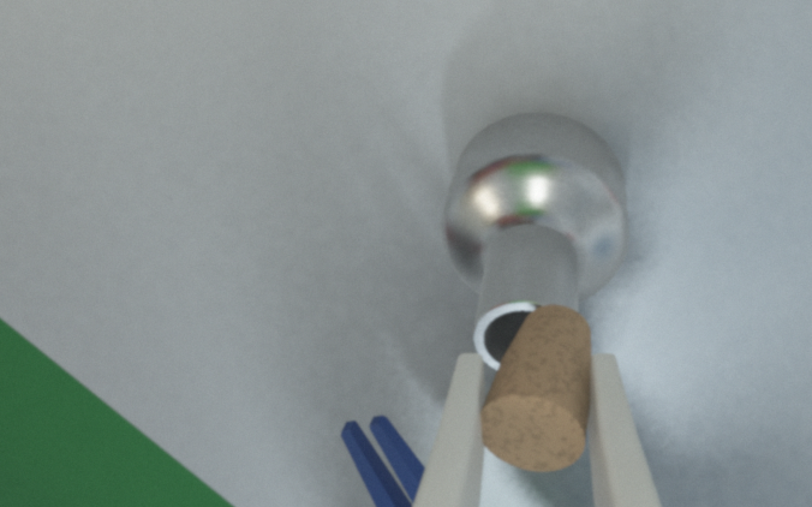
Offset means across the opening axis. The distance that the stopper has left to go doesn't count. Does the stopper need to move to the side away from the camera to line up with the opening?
Yes

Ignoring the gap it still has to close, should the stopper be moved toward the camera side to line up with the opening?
No

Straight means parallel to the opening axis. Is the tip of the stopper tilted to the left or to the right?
The tip is tilted to the right.

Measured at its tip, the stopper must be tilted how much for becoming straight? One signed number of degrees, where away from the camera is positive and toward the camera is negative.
-2.8°

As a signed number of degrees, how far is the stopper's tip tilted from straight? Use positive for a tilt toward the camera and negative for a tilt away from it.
-2.8°

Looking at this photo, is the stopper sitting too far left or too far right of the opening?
It's sitting too far right.

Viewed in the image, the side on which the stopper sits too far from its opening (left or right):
Right
